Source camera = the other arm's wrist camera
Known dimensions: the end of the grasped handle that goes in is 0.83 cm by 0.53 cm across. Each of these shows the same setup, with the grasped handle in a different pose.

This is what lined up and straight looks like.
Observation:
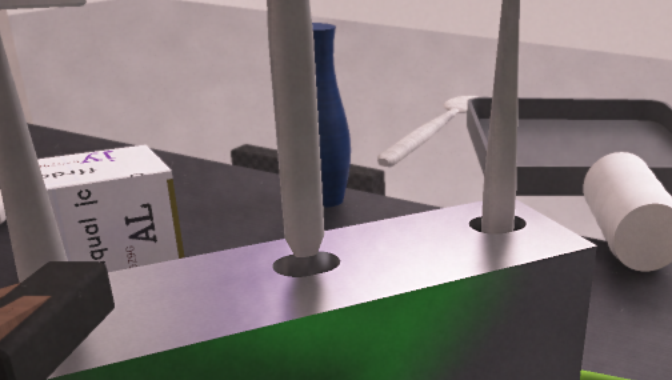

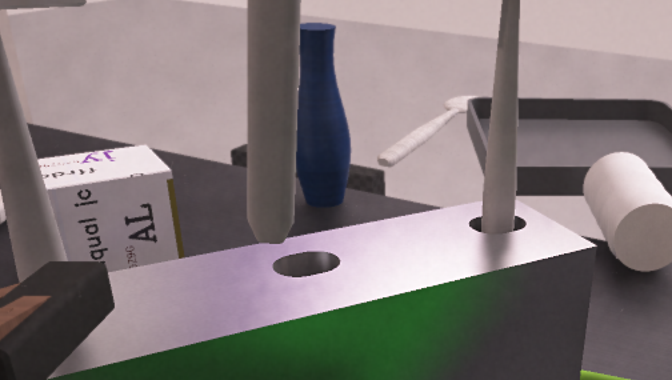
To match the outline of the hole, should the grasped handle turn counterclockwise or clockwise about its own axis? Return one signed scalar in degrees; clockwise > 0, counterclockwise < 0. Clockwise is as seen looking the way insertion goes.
-24

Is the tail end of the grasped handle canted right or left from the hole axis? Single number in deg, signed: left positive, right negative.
-5

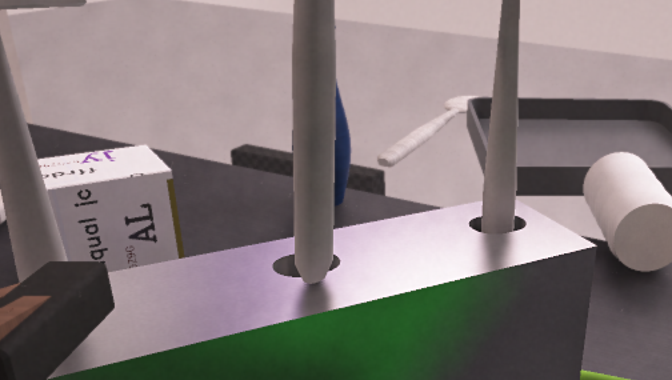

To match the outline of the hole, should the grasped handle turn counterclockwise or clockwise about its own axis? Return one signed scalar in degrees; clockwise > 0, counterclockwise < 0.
+20

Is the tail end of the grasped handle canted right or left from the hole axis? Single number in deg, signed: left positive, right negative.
-3

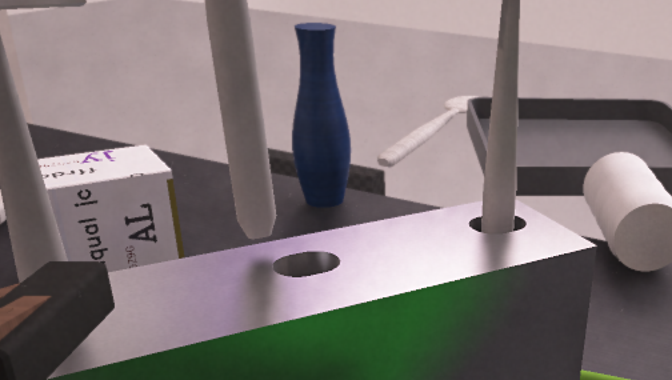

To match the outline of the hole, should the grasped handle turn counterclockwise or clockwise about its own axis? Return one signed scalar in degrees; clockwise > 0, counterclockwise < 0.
0

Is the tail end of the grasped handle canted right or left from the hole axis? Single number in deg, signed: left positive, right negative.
+2

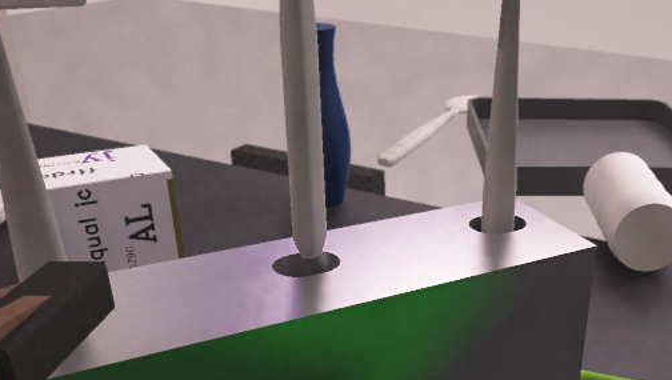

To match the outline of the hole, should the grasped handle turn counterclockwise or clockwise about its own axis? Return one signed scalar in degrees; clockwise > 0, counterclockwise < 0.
+34

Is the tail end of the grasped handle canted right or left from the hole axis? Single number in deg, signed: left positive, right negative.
0

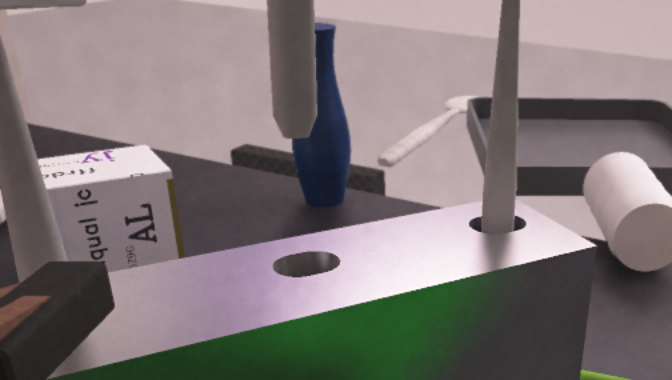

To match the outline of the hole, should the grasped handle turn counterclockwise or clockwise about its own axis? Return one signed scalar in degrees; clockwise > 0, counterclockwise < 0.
-1

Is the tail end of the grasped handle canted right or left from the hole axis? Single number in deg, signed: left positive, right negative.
-2

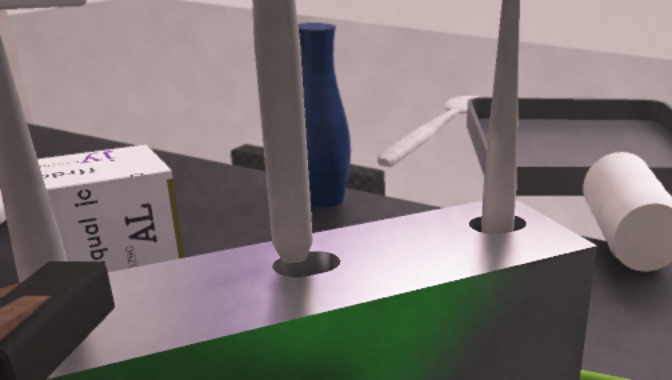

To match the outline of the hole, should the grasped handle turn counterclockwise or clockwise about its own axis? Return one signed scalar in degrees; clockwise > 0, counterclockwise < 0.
-15

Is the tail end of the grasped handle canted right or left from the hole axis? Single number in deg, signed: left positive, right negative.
0

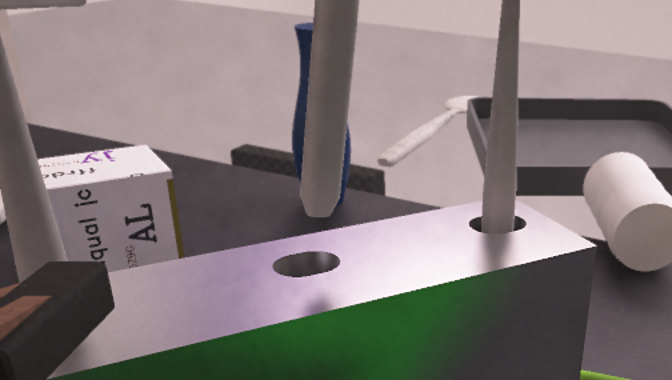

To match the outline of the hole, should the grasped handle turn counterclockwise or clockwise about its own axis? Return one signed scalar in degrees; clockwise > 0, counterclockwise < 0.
0

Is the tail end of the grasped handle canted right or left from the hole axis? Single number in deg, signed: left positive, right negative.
-8
